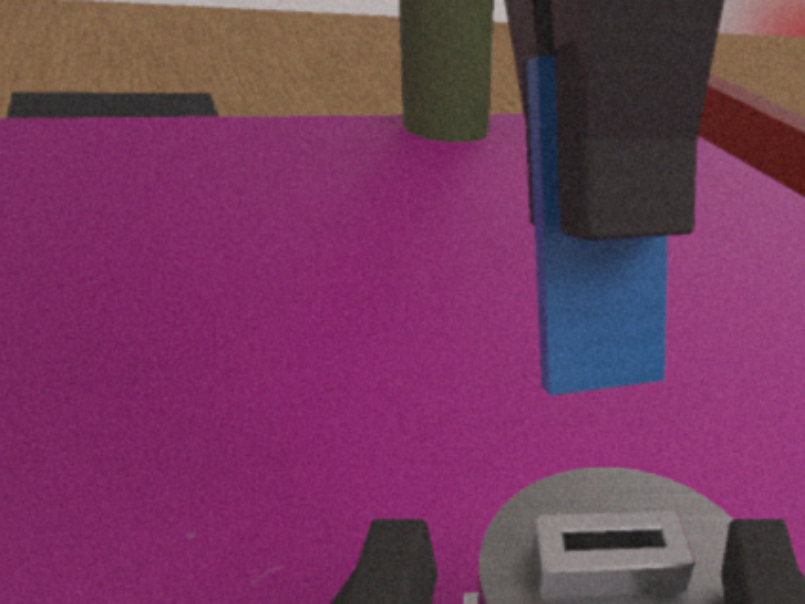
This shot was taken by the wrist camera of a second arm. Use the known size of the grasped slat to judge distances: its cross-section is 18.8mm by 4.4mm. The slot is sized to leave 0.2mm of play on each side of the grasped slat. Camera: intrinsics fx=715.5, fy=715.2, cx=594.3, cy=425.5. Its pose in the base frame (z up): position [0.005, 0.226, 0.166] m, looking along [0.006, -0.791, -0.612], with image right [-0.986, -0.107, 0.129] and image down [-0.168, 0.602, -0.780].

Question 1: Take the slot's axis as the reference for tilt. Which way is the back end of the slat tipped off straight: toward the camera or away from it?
The back end is tipped away from the camera.

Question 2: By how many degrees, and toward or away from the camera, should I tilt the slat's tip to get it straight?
16.2 degrees, away from the camera.

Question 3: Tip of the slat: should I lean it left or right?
Left.

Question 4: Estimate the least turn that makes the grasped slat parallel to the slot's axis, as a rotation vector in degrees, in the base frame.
[-16, -10, 0]

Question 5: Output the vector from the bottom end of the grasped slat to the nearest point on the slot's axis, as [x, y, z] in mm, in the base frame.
[-6.7, -1.8, 0.0]

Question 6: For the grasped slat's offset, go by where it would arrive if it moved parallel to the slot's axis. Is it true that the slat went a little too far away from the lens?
No

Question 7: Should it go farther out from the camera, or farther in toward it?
Farther out from the camera, 2 mm.

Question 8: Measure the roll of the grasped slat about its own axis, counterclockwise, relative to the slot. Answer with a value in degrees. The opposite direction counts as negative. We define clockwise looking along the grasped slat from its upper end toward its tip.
+10.5

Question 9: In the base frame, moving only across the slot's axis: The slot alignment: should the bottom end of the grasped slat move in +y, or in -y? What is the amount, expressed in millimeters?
-y, 2 mm
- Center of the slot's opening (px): [614, 538]
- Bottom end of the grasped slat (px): [603, 384]
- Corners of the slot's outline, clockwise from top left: [562, 530], [660, 527], [666, 546], [565, 550]
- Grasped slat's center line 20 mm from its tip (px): [602, 252]
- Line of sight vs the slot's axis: 43.8°
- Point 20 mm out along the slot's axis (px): [631, 457]
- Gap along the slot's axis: 35 mm
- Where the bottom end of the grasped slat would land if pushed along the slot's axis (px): [577, 539]
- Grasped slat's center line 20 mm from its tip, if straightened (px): [623, 265]
